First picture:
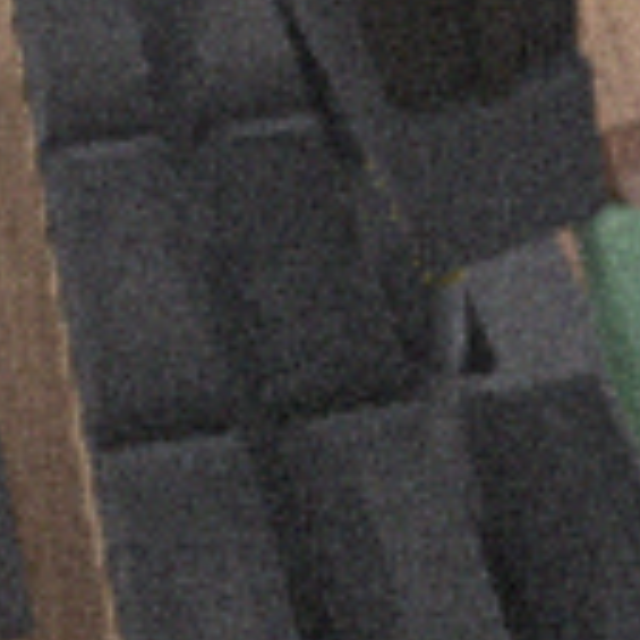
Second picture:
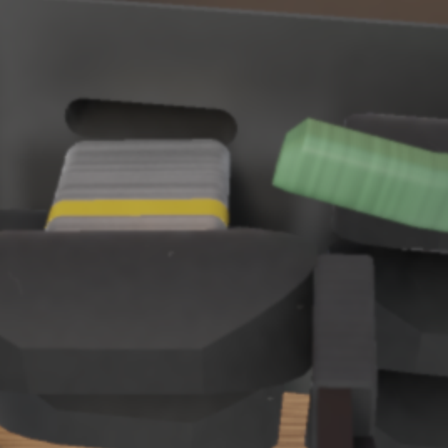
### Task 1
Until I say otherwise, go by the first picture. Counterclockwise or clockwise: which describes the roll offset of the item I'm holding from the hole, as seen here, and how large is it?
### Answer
Counterclockwise, 4°.
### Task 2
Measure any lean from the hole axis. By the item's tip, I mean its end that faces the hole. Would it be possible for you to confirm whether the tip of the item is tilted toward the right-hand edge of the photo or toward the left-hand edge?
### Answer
It is tilted toward the right-hand edge.
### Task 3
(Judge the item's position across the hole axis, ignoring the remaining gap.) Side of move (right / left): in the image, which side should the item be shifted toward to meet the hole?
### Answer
Right
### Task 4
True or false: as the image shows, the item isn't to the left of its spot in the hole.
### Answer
False
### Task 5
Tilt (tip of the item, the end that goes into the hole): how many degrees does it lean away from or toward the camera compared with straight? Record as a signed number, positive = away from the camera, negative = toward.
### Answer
4°
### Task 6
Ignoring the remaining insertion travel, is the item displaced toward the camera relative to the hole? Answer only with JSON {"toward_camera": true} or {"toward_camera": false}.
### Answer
{"toward_camera": true}
